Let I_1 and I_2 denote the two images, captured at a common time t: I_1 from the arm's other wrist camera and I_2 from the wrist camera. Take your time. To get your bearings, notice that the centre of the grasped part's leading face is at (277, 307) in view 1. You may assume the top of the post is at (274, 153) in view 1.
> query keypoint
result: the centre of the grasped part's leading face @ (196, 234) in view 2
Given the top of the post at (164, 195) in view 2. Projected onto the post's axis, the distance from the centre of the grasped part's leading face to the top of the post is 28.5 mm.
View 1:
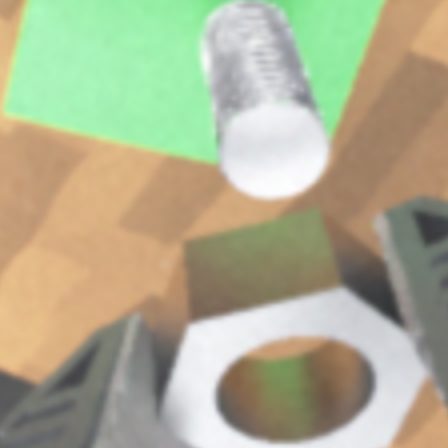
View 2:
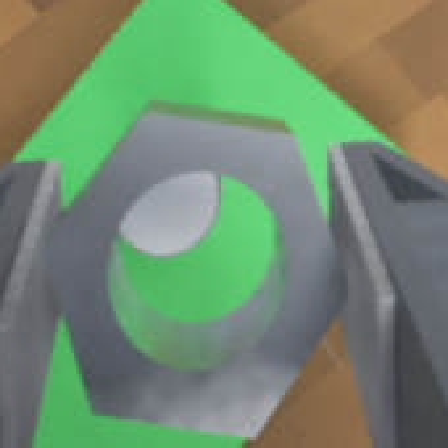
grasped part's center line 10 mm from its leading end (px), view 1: (290, 368)
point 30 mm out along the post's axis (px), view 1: (310, 296)
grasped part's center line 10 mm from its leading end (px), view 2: (197, 258)
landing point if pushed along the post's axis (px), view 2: (195, 184)
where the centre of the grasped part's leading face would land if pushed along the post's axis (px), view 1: (249, 171)

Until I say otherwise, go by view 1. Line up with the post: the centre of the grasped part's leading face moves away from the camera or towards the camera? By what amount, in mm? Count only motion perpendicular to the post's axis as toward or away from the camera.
2.1 mm towards

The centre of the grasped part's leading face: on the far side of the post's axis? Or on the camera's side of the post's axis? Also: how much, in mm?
2.1 mm to the far side
